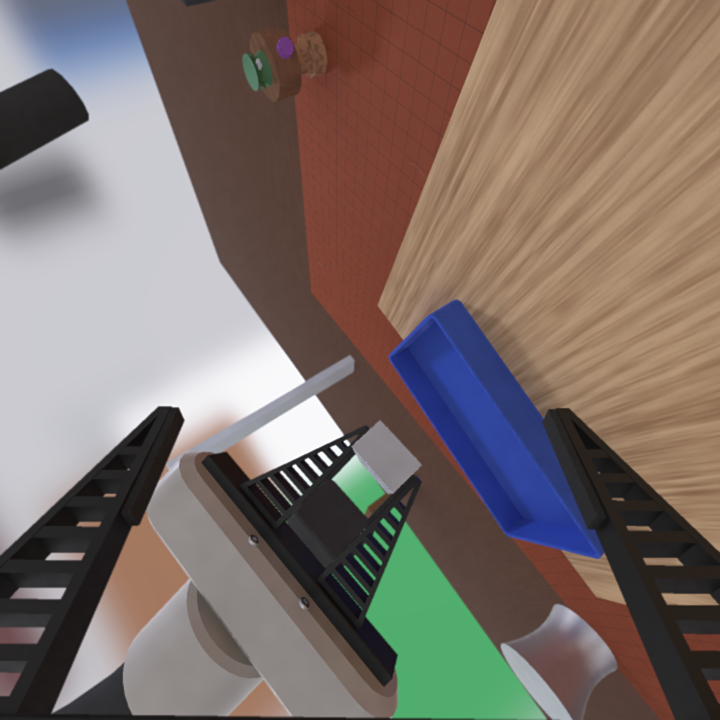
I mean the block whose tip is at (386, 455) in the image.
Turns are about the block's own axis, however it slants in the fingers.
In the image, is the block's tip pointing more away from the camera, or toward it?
Toward
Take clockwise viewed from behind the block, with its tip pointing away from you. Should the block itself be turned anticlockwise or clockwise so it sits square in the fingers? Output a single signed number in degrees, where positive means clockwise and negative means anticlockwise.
+2
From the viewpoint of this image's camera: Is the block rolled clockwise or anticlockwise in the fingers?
Clockwise
